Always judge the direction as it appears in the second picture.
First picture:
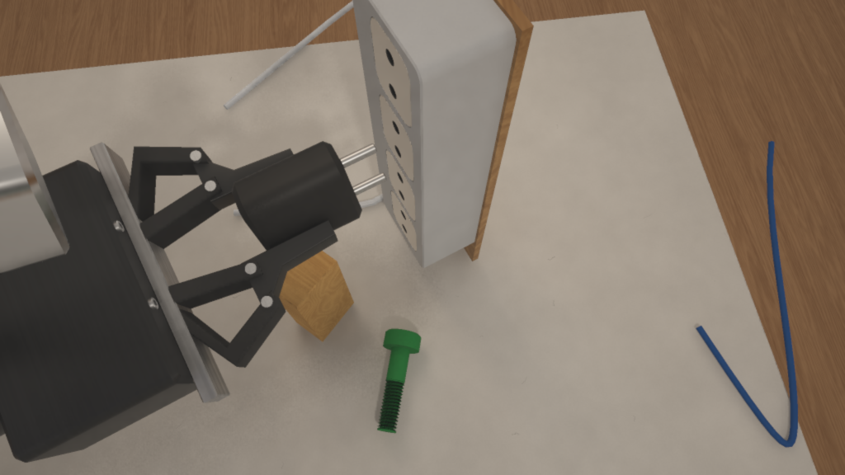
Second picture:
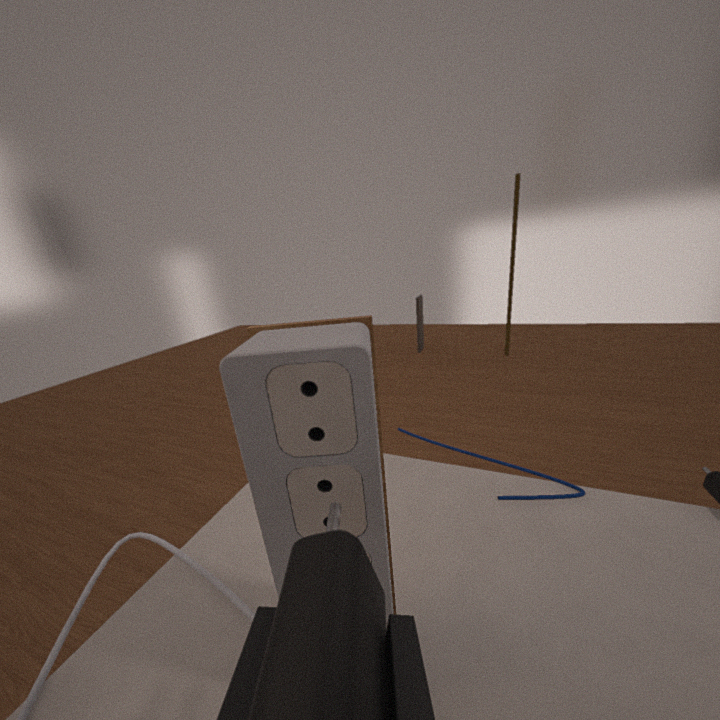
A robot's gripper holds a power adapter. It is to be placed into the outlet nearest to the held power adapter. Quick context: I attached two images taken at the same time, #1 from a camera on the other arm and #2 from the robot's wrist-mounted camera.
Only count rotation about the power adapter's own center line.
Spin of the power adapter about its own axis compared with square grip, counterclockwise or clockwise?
Counterclockwise
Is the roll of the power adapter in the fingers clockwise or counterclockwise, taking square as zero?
Counterclockwise
